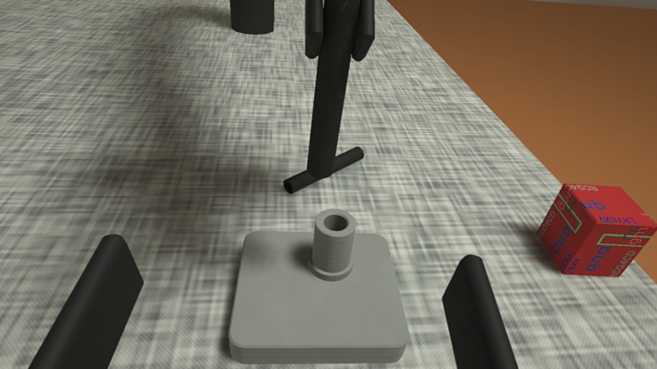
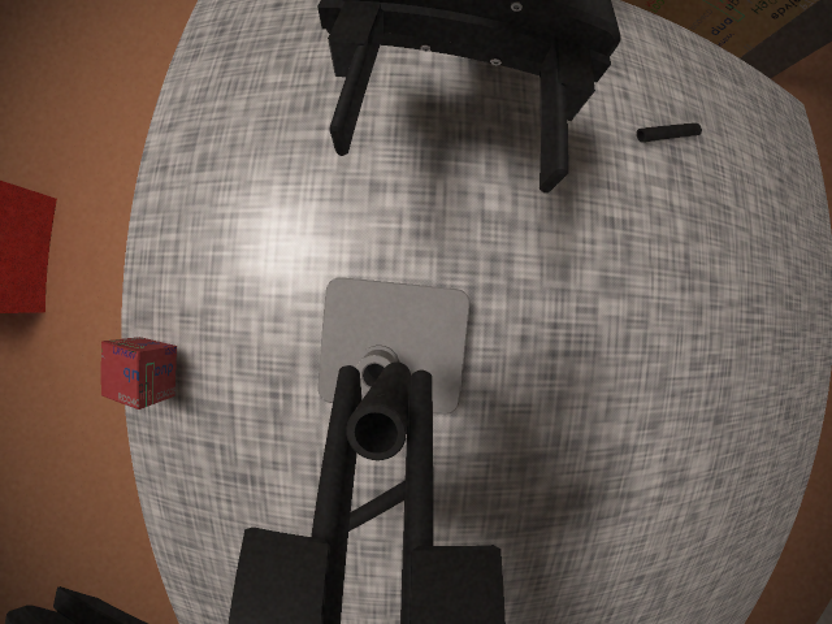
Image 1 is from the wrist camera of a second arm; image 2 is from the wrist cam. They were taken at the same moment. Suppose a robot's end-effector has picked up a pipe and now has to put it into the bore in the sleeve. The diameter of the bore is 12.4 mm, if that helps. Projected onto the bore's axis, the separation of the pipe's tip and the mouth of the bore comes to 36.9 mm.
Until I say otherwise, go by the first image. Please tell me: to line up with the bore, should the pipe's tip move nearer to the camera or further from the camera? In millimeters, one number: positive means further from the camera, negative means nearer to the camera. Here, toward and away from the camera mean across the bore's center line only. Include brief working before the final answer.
Tip at (319, 170), bore at (335, 221)
Gap along the axis ≈ 36.9 mm
Pushed straight in, it lands at (314, 231)
Its miss has a component of 12.2 px nearer to the camera
Scale that way ≈ 1.37 px/mm
Offset = 12.2 / 1.37 = 8.9 mm
=> 8.9
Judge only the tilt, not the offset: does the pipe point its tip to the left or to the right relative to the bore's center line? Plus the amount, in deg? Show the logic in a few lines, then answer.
Tip at (319, 170)
50 mm back along its center line: (334, 58)
If it were straight, that would be at (329, 56)
The difference has a component of 5.5 px to the right
At about 2.8 px/mm, that's 5.5 / 2.8 = 2.0 mm
Its rear end leans asin(2.0 / 50) = 2° that way, so its tip points to the left
=> left, 2 degrees
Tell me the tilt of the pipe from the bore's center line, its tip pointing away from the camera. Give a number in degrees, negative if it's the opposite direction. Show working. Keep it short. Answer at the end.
Tip at (319, 170)
50 mm back along its center line: (334, 58)
If it were straight, that would be at (329, 56)
The difference has a component of 1.5 px nearer to the camera
At about 0.95 px/mm, that's 1.5 / 0.95 = 1.6 mm
Its rear end leans asin(1.6 / 50) = 2° that way, so its tip points further from the camera
=> 2
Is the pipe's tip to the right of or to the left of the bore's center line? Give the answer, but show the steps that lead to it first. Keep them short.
Tip at (319, 170), bore at (335, 221)
Gap along the axis ≈ 36.9 mm
Pushed straight in, it lands at (314, 231)
Its miss has a component of 19.8 px to the left
Scale that way ≈ 2.0 px/mm
Offset = 19.8 / 2.0 = 9.9 mm
=> left
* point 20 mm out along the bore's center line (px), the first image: (339, 190)
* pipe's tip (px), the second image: (396, 376)
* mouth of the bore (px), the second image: (374, 376)
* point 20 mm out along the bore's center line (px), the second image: (371, 384)
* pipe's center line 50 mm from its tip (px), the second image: (386, 402)
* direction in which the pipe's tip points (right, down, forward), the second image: [0.00, 0.03, 1.00]
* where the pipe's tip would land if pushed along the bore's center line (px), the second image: (398, 363)
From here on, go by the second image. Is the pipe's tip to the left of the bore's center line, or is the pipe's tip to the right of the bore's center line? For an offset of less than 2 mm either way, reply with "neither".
right
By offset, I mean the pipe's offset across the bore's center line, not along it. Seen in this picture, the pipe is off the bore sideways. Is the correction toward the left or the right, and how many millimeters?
Toward the left, 11.6 mm
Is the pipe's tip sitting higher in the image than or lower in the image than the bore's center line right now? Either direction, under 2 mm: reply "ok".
higher
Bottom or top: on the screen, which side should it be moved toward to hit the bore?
bottom
